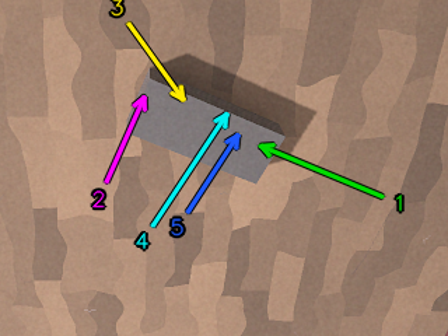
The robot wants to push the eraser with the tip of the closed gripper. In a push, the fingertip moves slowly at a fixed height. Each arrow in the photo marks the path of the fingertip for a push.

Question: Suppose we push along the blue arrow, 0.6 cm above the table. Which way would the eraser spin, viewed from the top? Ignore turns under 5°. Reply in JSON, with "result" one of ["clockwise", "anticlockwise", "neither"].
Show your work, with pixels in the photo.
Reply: The push goes from (188, 211) to (237, 135).
In the photo, it goes mostly up.
The center of mass is at (204, 128).
The push's line passes right of the center of mass.
Pushing up, right of the center of mass, turns it counterclockwise.
Answer: {"result": "anticlockwise"}
